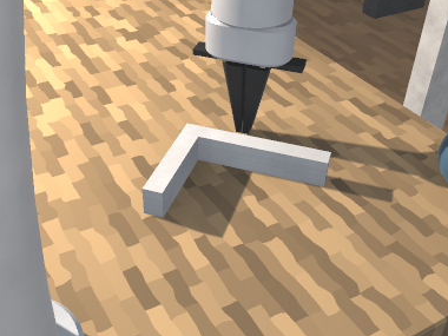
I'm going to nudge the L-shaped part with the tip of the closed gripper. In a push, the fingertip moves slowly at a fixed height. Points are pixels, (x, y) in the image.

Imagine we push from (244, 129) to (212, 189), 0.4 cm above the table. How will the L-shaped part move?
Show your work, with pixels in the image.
In the image, it goes mostly down.
The center of mass is at (223, 161). Projected to the push's height, it's at (223, 168).
The push's line passes through the center of mass.
Pushing down, through the center of mass, slides it with almost no turn.
Answer: It slides along with almost no turn.
